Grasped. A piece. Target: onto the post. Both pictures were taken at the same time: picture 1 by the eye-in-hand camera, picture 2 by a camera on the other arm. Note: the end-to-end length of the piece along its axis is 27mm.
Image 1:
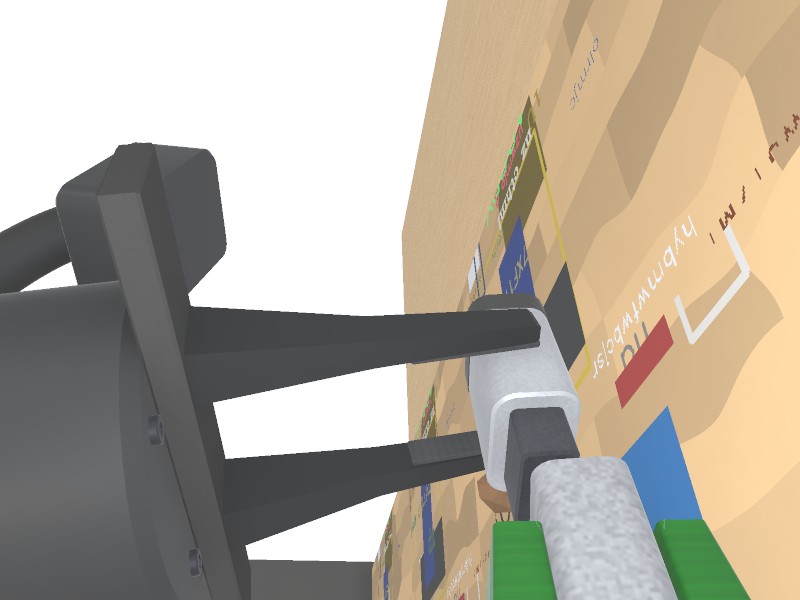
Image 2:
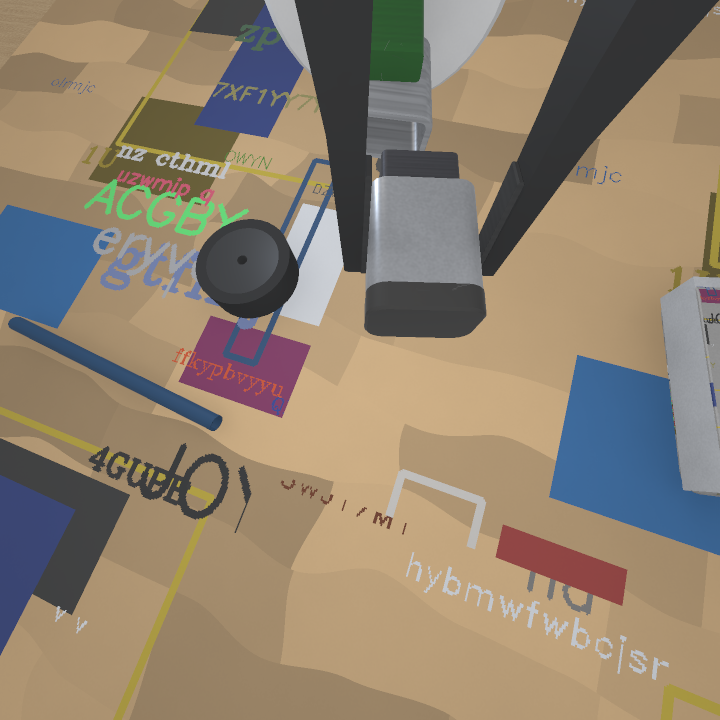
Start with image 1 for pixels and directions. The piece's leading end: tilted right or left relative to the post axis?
right

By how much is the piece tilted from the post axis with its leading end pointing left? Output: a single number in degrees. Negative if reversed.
-3

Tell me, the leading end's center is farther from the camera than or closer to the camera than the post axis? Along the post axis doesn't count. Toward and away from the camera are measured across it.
closer

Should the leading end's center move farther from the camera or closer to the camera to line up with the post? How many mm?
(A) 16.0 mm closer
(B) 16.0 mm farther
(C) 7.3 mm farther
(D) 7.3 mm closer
C

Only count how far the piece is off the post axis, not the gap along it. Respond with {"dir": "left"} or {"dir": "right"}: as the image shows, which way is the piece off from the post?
{"dir": "right"}

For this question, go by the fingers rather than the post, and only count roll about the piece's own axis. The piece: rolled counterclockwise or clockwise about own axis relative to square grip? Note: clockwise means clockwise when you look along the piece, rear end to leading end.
counterclockwise

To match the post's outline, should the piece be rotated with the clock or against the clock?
with

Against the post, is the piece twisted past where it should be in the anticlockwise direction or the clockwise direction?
anticlockwise
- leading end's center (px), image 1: (576, 509)
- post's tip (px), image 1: (545, 490)
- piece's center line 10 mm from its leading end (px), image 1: (591, 566)
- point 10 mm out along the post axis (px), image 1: (559, 537)
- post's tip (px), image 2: (417, 167)
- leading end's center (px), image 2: (385, 137)
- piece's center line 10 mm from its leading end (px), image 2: (385, 108)
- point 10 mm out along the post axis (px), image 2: (416, 137)
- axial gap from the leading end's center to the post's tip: 11.1 mm
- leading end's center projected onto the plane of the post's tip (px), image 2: (385, 170)
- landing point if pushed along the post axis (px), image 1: (558, 457)
